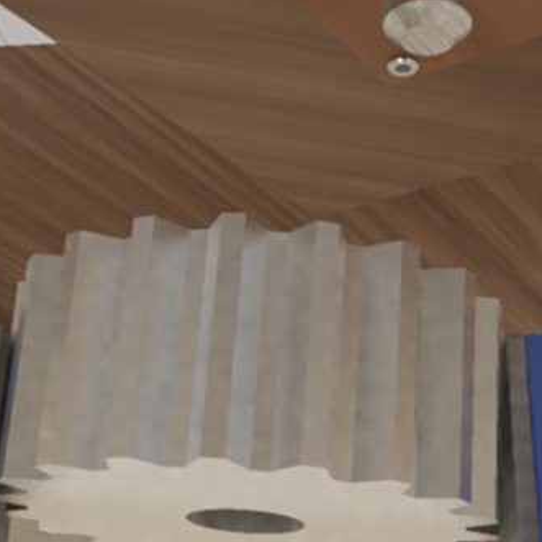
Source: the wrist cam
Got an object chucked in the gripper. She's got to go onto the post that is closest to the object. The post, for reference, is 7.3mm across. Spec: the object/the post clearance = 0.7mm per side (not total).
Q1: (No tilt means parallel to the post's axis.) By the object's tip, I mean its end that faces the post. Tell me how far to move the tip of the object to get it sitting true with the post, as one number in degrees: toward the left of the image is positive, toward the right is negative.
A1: 2°
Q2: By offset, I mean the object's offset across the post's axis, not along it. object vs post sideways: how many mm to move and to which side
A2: 12.7 mm, right
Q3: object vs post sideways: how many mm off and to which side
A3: 12.7 mm, left
